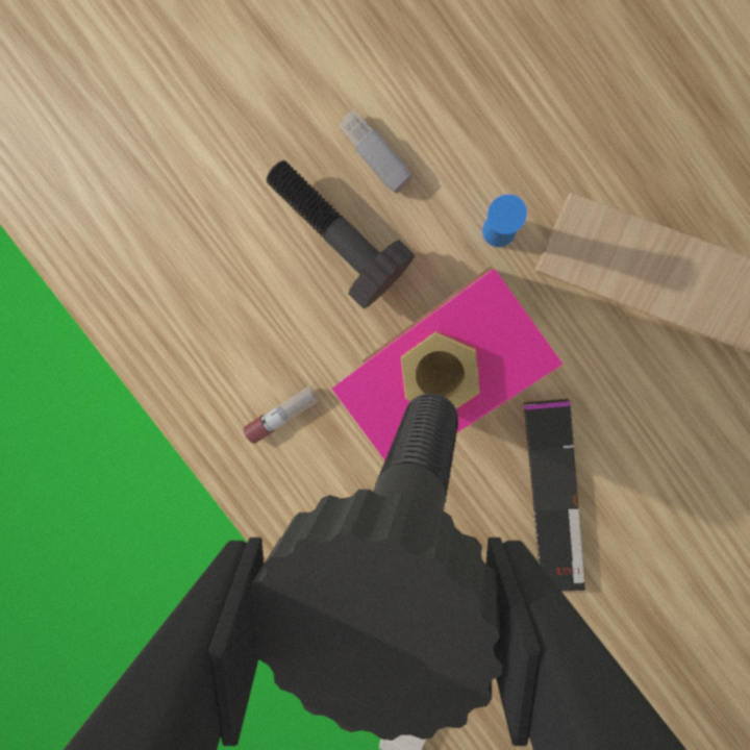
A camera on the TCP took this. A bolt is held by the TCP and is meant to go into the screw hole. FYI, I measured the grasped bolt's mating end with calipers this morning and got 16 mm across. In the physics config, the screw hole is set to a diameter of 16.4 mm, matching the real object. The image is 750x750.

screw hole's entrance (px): (439, 375)
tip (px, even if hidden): (431, 417)
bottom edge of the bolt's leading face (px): (431, 439)
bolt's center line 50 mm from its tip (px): (403, 516)
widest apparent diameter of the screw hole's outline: 50 px
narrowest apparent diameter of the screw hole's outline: 48 px
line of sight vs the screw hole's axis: 11 degrees
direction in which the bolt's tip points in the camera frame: [0.21, -0.33, 0.92]
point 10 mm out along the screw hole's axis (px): (437, 381)
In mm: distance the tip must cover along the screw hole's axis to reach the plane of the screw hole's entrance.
Hard to tell from nearly end-on: about 16 to 34 mm. A side view would help.
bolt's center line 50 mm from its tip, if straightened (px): (411, 482)
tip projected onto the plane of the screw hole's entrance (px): (437, 398)
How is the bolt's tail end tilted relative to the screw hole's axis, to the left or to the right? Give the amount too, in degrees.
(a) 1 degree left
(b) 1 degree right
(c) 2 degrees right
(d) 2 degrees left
d
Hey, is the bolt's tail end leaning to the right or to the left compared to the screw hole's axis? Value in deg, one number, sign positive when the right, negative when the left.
-2
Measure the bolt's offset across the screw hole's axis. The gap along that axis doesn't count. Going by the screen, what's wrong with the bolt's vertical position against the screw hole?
It's low
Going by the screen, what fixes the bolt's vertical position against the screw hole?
Bring it higher
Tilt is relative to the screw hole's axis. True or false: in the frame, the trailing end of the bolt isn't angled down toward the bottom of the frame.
False
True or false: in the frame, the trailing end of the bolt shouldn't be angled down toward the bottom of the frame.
True
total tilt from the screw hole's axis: 9 degrees
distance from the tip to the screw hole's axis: 8.0 mm
